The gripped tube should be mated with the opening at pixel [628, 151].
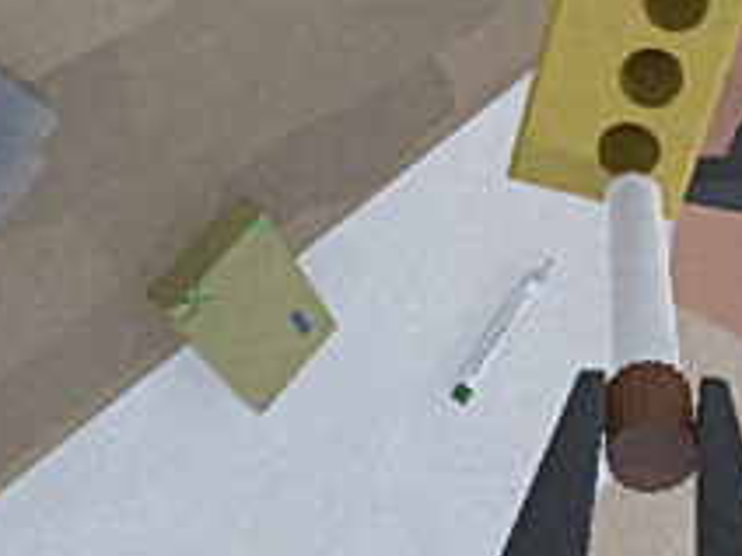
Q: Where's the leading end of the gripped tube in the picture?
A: x=632, y=195
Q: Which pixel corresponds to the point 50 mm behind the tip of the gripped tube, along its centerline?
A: x=644, y=351
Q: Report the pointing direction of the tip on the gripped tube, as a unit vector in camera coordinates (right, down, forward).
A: [-0.04, -0.48, 0.87]
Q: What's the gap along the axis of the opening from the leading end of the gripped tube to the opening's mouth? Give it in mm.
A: 0 mm
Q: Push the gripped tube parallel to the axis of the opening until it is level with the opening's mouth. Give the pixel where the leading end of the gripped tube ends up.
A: x=632, y=193
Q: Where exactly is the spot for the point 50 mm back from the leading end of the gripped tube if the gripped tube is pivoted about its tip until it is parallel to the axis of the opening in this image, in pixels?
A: x=622, y=350
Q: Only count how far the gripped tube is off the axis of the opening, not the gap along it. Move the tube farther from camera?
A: No
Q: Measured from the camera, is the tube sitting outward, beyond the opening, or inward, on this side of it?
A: Outward
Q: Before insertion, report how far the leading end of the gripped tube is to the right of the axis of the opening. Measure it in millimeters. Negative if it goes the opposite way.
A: 1
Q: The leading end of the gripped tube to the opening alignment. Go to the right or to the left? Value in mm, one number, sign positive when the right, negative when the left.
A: -1
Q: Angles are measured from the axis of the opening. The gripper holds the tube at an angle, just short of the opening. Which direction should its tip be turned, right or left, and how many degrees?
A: Right, 4 degrees
